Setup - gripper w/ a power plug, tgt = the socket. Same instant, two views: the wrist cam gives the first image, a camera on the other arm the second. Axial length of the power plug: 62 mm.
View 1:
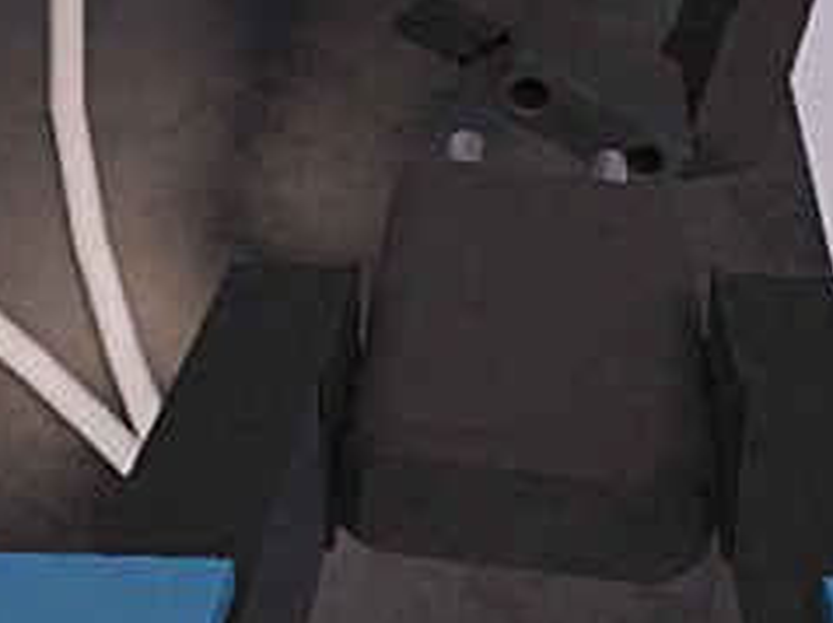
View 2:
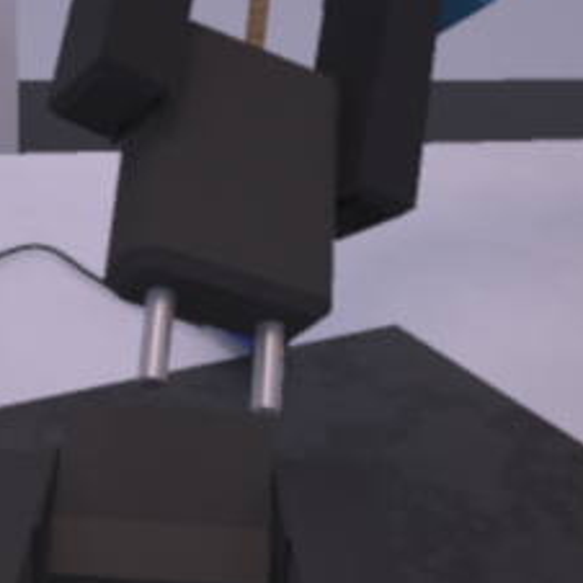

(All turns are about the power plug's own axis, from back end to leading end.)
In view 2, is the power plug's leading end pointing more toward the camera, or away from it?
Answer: toward
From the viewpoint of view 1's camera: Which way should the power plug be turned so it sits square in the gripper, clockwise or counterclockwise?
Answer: counterclockwise
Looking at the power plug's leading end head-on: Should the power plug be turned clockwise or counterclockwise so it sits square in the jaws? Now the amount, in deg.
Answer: clockwise, 7°
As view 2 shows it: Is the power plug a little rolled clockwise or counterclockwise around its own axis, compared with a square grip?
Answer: counterclockwise
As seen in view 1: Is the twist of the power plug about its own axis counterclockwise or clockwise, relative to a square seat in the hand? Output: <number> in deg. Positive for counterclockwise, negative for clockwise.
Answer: -7
